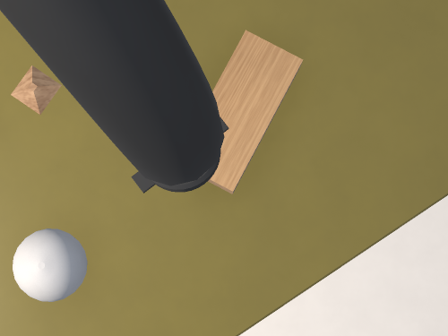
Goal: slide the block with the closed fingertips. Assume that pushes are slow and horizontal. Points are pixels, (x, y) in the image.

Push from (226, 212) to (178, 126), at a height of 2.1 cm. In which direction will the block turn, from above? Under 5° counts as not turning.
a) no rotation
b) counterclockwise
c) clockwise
c
